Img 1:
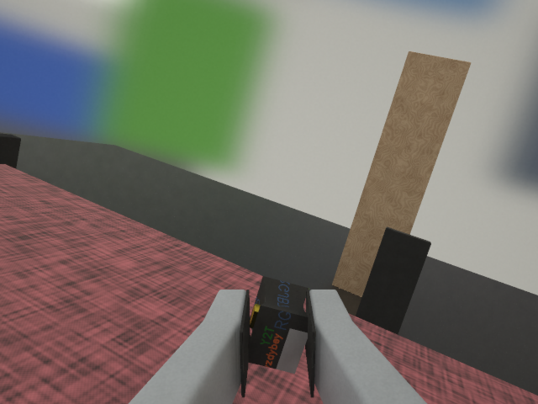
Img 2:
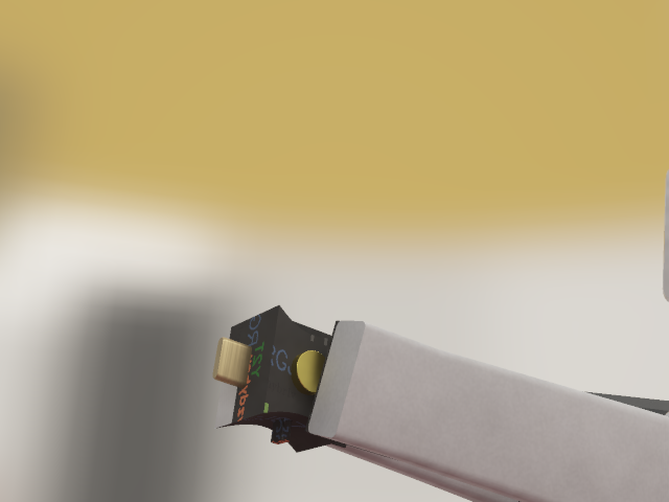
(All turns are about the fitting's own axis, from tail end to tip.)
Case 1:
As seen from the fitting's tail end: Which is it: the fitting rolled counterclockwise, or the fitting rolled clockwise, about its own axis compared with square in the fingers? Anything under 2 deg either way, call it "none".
clockwise
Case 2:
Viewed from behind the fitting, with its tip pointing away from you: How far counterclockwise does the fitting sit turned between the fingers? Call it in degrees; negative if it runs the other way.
-16
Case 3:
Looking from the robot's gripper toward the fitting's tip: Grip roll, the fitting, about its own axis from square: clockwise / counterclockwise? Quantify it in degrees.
16 deg clockwise
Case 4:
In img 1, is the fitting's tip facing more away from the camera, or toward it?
away
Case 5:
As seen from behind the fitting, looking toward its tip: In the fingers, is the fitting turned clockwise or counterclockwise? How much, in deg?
16 deg clockwise
